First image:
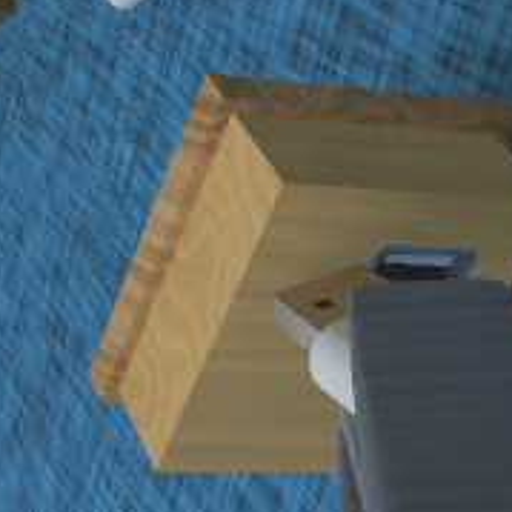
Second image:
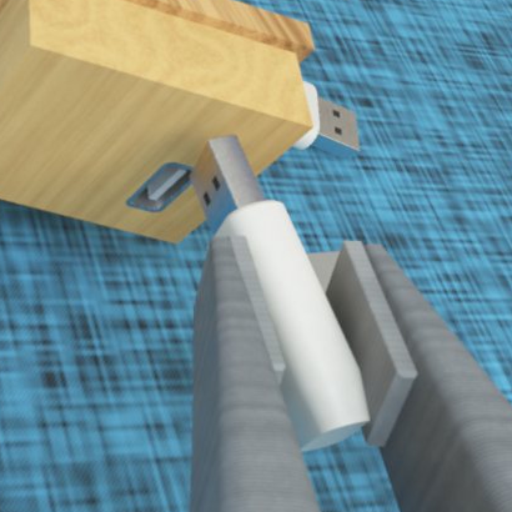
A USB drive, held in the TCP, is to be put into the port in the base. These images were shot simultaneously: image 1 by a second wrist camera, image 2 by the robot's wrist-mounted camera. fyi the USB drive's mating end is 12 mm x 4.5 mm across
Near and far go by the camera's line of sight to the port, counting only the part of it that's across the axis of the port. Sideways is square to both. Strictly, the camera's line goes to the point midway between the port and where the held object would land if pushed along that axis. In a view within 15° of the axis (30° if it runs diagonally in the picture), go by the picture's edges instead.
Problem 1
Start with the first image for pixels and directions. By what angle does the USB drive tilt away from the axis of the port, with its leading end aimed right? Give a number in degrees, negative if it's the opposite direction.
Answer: -14
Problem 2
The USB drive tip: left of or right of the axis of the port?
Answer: left
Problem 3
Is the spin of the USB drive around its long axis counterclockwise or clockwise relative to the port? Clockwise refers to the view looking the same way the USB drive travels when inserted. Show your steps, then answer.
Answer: Across its leading end, its midline runs from (273, 309) to (362, 279)
Matched to the port, that would run from (274, 293) to (361, 295)
So it's rolled about 20° counterclockwise
So: counterclockwise
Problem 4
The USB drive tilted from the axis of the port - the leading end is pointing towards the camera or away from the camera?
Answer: away
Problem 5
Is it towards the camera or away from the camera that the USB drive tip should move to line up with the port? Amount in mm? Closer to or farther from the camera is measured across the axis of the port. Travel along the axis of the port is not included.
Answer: away, 10.8 mm
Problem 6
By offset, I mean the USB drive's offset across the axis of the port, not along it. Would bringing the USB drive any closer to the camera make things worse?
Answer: Yes
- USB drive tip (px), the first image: (318, 294)
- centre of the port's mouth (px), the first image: (419, 269)
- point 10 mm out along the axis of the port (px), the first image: (463, 325)
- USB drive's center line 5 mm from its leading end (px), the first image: (342, 312)
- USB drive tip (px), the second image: (211, 154)
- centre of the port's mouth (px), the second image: (163, 188)
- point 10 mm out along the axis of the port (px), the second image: (169, 241)
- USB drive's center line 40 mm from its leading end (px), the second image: (326, 420)
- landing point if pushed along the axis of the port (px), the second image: (208, 134)
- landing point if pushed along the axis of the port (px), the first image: (304, 274)
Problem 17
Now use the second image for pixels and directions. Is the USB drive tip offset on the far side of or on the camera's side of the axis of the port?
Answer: camera's side
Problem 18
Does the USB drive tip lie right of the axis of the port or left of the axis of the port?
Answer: right
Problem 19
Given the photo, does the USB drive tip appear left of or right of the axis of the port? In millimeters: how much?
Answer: right, 8.0 mm
